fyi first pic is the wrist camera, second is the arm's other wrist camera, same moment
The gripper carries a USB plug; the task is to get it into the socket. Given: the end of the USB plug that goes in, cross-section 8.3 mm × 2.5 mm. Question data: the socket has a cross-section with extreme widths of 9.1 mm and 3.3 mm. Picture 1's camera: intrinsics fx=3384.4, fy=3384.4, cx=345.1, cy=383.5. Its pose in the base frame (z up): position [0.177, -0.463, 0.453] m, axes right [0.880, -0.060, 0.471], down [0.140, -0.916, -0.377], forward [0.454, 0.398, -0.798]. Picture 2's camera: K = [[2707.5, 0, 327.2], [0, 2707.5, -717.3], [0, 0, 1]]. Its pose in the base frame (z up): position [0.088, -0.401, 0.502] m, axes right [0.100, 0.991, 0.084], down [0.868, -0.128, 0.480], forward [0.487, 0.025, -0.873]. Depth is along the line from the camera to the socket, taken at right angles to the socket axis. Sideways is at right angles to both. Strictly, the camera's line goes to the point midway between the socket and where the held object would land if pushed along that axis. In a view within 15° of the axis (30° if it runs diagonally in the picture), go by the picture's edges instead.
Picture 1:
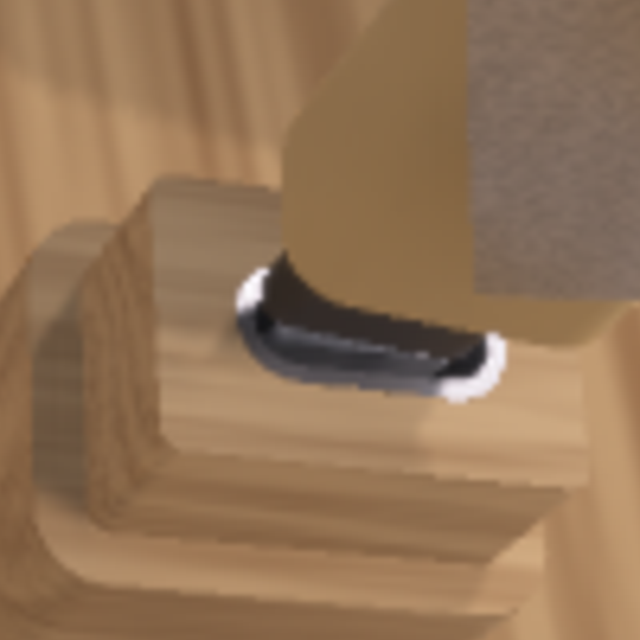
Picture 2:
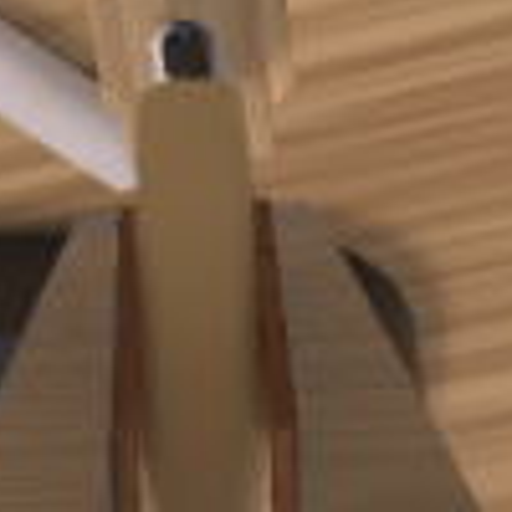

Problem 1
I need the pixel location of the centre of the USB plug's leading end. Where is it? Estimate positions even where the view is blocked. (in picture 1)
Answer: (365, 315)
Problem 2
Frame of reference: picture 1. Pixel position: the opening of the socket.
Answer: (372, 332)
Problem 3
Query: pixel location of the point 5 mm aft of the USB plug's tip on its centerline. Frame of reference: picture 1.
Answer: (421, 255)
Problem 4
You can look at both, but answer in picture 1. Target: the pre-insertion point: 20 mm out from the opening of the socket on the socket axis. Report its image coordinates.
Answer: (622, 70)
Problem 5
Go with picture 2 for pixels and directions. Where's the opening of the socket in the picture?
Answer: (188, 77)
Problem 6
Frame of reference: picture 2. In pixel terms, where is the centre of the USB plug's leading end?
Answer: (189, 79)
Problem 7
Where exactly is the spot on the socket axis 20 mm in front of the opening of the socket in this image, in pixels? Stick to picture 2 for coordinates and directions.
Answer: (196, 277)
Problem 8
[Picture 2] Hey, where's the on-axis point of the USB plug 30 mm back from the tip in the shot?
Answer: (202, 398)
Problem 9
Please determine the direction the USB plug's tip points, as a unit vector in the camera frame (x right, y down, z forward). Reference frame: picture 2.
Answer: [-0.07, -0.39, 0.92]
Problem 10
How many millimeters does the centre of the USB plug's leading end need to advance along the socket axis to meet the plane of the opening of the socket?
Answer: 1 mm
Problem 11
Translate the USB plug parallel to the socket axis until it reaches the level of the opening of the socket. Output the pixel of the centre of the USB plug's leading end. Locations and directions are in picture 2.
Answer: (189, 69)
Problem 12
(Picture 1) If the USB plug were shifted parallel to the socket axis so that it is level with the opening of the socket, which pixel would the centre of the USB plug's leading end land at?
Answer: (354, 327)
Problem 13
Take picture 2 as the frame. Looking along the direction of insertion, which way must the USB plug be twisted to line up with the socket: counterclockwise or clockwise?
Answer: counterclockwise
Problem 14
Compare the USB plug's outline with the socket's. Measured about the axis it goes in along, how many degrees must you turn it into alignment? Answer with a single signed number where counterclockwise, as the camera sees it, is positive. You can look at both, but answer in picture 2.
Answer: +5 degrees
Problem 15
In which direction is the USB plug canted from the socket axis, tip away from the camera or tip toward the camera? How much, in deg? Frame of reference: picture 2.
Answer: 0°
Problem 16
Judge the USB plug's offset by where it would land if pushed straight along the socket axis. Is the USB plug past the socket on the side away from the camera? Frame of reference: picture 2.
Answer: No
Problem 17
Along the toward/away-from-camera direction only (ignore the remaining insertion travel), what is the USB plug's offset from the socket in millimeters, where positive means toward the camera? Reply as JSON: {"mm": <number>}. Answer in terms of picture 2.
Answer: {"mm": 1}
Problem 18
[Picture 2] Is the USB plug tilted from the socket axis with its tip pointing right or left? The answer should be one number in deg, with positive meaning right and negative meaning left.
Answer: 0
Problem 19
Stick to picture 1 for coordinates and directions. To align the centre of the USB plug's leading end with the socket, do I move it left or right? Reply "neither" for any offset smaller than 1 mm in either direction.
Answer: neither
